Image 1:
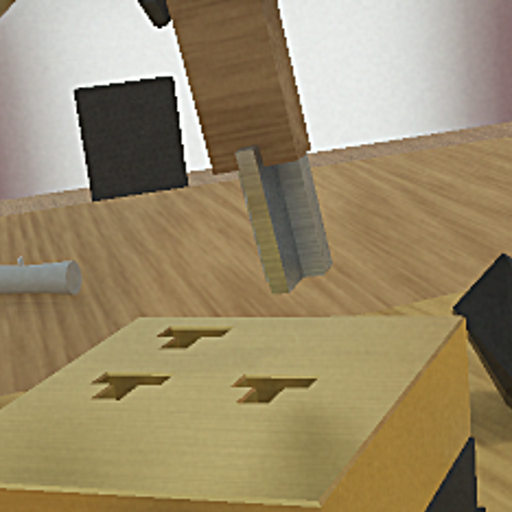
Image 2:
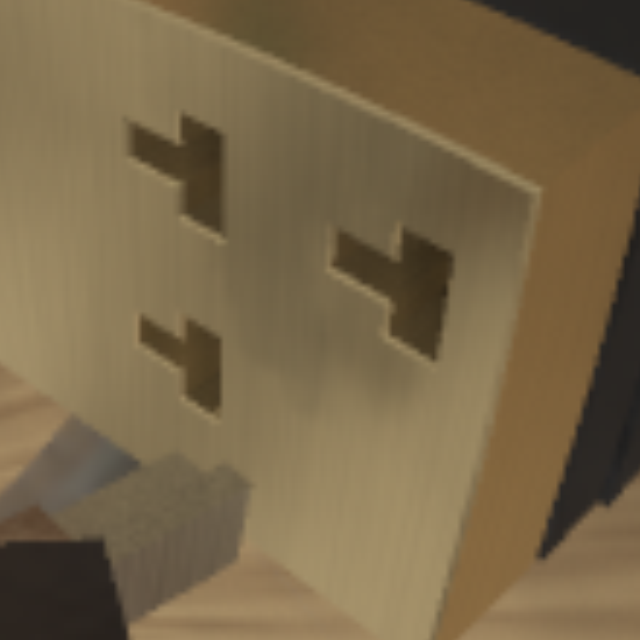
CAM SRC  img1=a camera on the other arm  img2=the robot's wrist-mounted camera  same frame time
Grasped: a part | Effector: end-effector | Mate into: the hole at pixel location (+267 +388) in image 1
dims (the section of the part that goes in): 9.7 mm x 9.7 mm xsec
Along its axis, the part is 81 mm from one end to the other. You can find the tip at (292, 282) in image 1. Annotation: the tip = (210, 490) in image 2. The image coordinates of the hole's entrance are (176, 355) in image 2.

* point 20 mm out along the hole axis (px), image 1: (251, 247)
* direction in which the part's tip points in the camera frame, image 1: [0.25, 0.85, 0.47]
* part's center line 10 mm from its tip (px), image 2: (125, 538)
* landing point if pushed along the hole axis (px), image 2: (290, 426)
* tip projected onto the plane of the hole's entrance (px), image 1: (299, 355)

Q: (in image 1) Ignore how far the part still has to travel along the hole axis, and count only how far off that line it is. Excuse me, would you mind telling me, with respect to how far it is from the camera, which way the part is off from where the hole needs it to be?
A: Too far from the camera

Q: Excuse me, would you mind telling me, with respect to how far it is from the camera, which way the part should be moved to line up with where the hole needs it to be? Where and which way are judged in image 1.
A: Nearer the camera

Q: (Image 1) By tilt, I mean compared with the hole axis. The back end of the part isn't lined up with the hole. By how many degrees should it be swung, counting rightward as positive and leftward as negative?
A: +8.0°

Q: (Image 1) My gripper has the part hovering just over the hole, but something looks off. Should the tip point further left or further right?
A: Further left.

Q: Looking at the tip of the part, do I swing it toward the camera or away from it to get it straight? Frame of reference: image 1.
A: Toward

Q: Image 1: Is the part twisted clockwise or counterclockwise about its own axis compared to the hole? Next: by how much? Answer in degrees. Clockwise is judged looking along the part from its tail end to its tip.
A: clockwise, 1.1°

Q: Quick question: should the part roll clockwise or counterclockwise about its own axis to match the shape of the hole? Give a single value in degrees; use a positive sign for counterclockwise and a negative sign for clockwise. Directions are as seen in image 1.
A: 1.1

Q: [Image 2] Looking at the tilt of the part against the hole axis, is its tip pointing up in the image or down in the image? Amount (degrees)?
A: down, 8.1°
